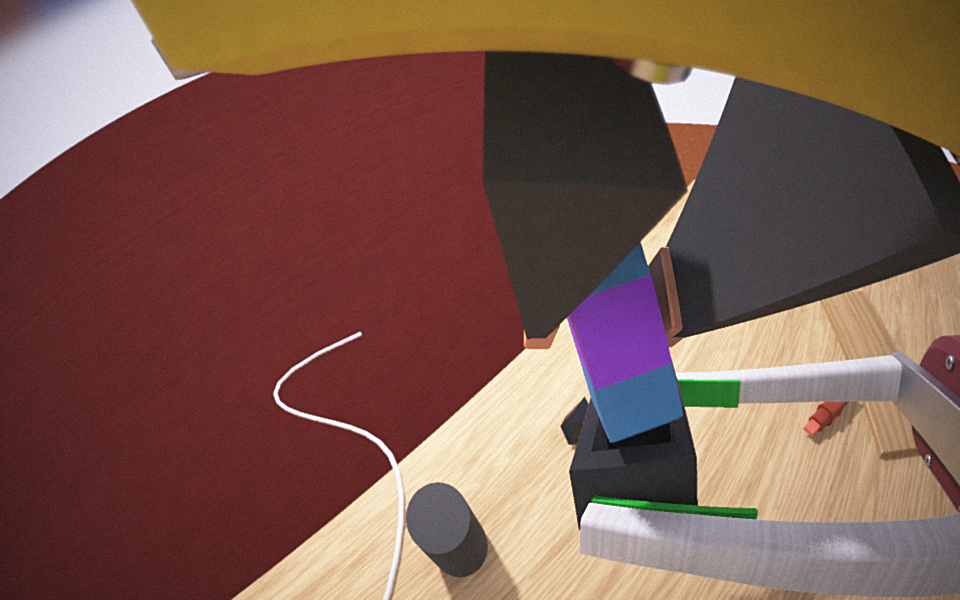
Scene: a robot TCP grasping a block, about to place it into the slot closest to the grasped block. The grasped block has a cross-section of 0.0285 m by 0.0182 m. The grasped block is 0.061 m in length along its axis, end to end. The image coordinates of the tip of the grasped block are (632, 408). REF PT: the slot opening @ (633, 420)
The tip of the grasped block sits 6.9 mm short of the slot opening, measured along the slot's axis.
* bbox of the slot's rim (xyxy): [591, 394, 674, 451]
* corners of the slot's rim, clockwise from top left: (601, 403), (667, 394), (674, 441), (591, 451)
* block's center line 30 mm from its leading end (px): (603, 300)
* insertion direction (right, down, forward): [0.22, 0.97, 0.09]
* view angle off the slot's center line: 65°
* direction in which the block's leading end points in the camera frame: [0.33, 0.93, 0.13]
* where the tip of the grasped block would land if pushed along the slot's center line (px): (635, 431)
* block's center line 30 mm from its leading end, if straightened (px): (614, 295)

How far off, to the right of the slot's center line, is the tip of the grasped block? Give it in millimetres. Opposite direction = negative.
0

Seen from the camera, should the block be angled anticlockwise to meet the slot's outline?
No

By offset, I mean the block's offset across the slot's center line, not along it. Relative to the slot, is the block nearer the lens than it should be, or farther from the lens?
Nearer

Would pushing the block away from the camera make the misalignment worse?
No

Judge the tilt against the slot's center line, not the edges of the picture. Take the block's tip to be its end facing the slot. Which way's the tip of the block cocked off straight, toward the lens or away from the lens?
Away

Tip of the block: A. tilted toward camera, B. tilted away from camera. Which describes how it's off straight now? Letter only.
B

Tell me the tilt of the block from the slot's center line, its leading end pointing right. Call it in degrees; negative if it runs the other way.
+6

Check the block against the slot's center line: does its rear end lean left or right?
left

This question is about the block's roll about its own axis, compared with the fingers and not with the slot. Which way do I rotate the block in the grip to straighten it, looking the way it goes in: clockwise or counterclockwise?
counterclockwise
